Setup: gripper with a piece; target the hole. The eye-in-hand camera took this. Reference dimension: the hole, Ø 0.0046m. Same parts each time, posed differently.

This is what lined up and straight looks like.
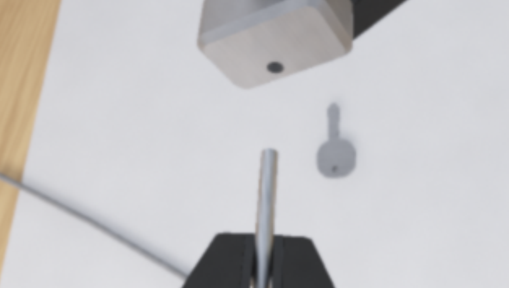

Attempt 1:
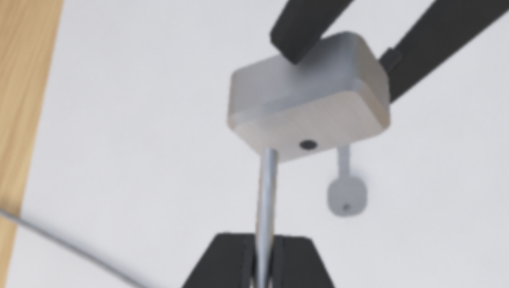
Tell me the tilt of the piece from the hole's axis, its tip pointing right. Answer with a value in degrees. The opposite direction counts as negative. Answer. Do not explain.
1
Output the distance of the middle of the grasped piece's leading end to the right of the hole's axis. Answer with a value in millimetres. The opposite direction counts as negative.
-9.4
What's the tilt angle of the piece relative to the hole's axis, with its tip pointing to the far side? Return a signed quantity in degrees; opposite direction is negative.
0
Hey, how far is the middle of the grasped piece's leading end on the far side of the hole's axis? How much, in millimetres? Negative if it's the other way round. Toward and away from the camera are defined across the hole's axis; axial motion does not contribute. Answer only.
-3.9
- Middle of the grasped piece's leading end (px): (269, 153)

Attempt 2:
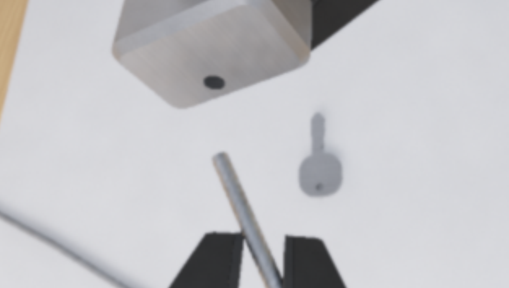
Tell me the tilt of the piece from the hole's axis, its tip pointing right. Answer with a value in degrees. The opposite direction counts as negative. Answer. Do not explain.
-25
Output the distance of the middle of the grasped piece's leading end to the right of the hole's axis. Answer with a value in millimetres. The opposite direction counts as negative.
3.2
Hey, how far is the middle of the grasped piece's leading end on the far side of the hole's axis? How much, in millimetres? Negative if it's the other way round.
21.7
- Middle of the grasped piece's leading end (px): (219, 157)

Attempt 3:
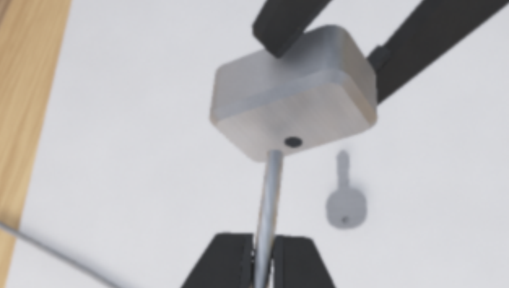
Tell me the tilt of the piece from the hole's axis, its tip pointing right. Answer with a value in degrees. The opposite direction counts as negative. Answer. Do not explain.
3
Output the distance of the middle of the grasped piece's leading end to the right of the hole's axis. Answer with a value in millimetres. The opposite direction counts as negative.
-4.1
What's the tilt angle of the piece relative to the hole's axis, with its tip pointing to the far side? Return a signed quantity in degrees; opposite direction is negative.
-1
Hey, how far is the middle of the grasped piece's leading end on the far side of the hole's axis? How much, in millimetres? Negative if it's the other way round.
-0.1
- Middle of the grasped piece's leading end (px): (275, 154)
